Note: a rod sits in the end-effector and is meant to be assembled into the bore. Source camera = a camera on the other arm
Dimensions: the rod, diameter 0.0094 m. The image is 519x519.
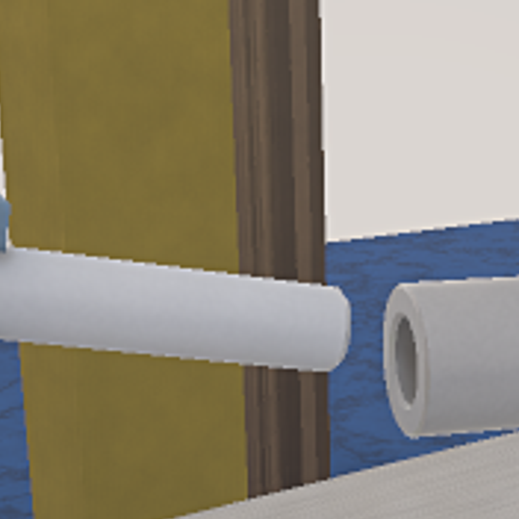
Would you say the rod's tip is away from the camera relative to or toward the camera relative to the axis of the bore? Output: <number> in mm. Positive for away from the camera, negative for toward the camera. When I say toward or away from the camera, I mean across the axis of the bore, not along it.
+1
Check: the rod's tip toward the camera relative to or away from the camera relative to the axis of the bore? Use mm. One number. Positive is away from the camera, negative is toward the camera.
+1
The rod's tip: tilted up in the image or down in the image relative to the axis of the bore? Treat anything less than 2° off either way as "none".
down
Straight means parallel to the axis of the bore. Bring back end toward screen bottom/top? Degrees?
Toward screen bottom, 10°
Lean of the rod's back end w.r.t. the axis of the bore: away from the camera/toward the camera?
toward
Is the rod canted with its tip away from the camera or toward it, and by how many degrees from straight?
Tip away from the camera, 7°
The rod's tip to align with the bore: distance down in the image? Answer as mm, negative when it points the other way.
+4
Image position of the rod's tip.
[339, 330]
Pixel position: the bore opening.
[403, 361]
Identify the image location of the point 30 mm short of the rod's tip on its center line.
[65, 299]
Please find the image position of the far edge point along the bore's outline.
[391, 361]
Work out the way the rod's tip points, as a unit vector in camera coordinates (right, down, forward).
[0.92, 0.07, 0.38]
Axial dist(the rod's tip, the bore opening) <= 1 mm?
no
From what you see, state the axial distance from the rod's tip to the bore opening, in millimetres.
7 mm
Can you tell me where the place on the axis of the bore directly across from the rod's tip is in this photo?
[344, 365]
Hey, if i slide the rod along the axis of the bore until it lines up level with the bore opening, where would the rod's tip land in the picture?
[397, 326]
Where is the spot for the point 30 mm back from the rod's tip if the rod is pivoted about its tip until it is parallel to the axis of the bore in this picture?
[61, 349]
